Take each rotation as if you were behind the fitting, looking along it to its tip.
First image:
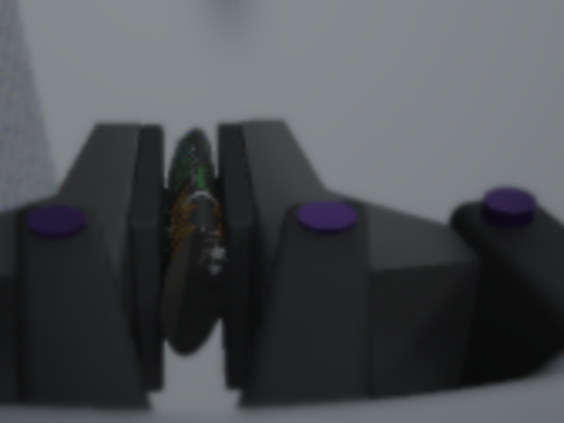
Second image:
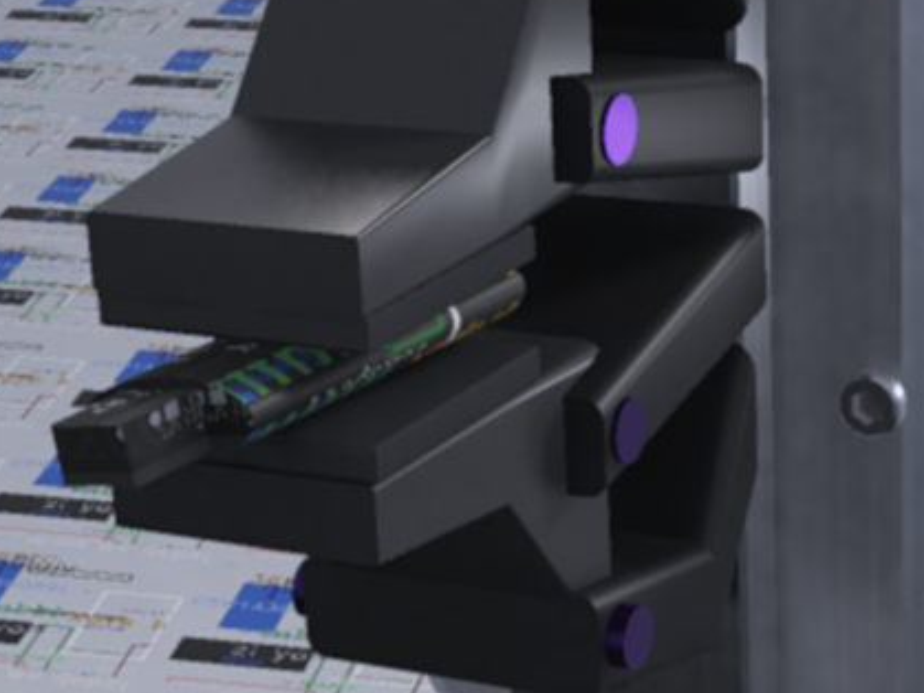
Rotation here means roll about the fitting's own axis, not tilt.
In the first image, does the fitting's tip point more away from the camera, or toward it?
Away
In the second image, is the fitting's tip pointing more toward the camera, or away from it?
Toward
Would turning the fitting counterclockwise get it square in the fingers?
Yes
